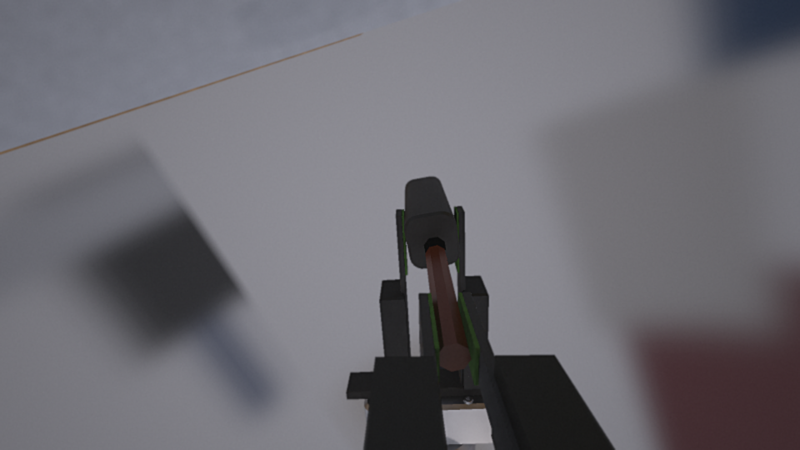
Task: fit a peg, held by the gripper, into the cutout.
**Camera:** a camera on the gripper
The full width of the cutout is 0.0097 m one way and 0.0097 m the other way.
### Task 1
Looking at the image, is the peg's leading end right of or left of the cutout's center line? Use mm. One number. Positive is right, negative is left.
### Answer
-0.2
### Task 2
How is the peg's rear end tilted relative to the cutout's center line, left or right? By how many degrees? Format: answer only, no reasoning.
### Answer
0°
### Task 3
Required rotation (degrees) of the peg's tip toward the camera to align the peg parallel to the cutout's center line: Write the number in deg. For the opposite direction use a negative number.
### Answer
0
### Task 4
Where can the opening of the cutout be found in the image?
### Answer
(434, 247)
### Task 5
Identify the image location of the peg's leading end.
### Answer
(435, 254)
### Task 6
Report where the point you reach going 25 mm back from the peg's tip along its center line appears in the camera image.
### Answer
(440, 282)
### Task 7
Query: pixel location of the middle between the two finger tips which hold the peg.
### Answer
(444, 307)
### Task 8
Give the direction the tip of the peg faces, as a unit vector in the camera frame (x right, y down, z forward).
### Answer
[0.02, -0.34, 0.94]
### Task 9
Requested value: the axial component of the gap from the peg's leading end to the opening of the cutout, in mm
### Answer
8.3 mm
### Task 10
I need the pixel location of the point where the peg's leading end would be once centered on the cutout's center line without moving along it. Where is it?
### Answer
(436, 254)
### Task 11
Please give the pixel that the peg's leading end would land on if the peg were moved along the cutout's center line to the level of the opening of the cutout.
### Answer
(434, 247)
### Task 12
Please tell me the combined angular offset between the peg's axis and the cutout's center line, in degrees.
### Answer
0°
